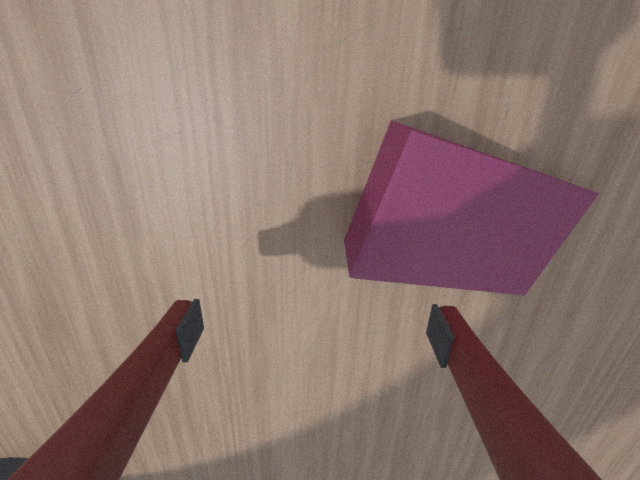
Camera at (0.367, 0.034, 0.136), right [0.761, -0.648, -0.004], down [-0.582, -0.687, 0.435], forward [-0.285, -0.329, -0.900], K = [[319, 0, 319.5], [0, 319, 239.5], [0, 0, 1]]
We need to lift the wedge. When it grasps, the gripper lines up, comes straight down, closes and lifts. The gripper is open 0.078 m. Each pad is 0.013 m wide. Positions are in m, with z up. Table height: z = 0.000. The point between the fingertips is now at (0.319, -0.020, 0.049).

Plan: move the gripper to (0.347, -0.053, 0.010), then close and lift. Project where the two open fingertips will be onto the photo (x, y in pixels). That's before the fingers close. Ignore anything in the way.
(324, 272) and (492, 275)

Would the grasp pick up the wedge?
No
